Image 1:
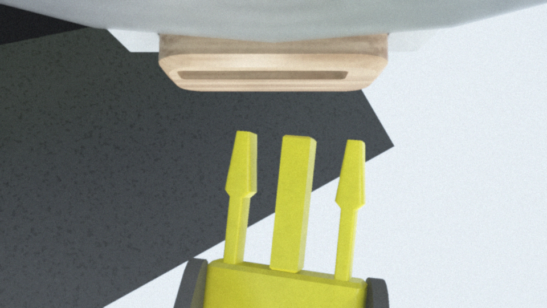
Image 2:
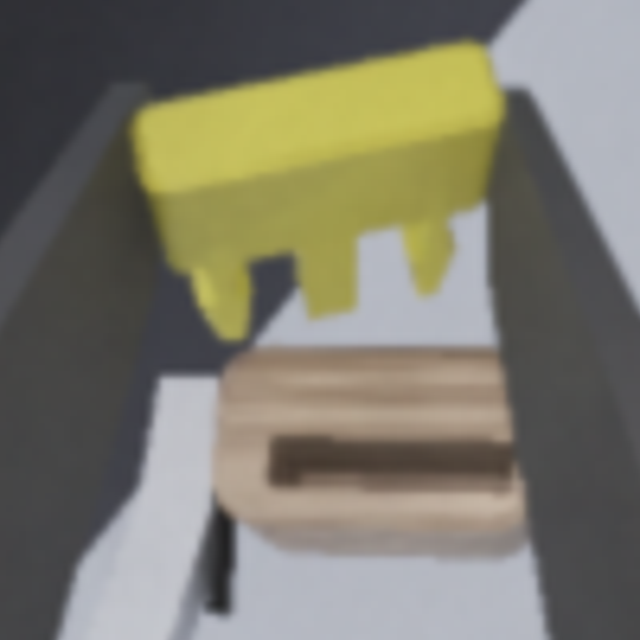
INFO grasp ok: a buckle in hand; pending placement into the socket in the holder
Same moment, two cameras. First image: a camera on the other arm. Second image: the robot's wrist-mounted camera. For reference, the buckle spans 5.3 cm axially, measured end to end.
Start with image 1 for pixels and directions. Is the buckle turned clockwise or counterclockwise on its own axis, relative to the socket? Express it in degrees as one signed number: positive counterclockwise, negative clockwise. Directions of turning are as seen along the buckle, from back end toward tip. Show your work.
Across its tip, its midline runs from (240, 132) to (363, 142)
Matched to the socket, that would run from (237, 130) to (363, 143)
So it's rolled about 15° counterclockwise
So: +15
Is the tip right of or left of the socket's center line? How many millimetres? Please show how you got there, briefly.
Tip at (300, 137), socket at (262, 75)
Gap along the axis ≈ 9.2 mm
Pushed straight in, it lands at (300, 96)
Its miss has a component of 36.8 px right
Scale that way ≈ 4.82 px/mm
Offset = 36.8 / 4.82 = 7.6 mm
So: Right, 7.6 mm
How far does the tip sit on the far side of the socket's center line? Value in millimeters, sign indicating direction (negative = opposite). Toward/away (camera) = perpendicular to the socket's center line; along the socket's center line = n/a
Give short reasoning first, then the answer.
Tip at (300, 137), socket at (262, 75)
Gap along the axis ≈ 9.2 mm
Pushed straight in, it lands at (300, 96)
Its miss has a component of 21.3 px farther from the camera
Scale that way ≈ 1.07 px/mm
Offset = 21.3 / 1.07 = 19.9 mm
So: +19.9
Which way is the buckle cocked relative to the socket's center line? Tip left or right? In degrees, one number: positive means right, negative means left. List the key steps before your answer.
Tip at (300, 137)
30 mm back along its center line: (286, 272)
If it were straight, that would be at (300, 273)
The difference has a component of 14.4 px left
At about 4.57 px/mm, that's 14.4 / 4.57 = 3.2 mm
Its back end leans asin(3.2 / 30) = 6° that way, so its tip points right
So: +6
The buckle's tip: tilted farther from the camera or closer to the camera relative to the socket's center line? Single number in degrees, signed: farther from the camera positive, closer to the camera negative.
-3
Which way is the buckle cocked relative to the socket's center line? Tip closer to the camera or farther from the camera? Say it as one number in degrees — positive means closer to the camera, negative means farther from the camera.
+3
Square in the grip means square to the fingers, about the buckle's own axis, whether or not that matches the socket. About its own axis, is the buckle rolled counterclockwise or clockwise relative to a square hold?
Counterclockwise
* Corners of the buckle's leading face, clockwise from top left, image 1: (236, 130), (361, 140), (365, 143), (244, 133)
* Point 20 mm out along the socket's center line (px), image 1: (262, 180)
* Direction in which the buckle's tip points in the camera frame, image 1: [0.10, -0.99, 0.05]
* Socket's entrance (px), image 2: (390, 464)
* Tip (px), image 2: (327, 294)
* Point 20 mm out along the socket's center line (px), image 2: (376, 434)
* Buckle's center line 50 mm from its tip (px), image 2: (319, 126)
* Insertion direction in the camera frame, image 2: [0.10, 0.36, 0.93]
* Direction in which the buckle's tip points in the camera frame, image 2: [0.00, 0.41, 0.91]
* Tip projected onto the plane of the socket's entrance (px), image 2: (335, 314)
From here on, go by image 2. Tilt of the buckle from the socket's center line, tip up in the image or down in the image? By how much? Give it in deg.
Down, 3 deg
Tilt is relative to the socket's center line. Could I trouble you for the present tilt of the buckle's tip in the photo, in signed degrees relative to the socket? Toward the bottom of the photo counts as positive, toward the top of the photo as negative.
+3°
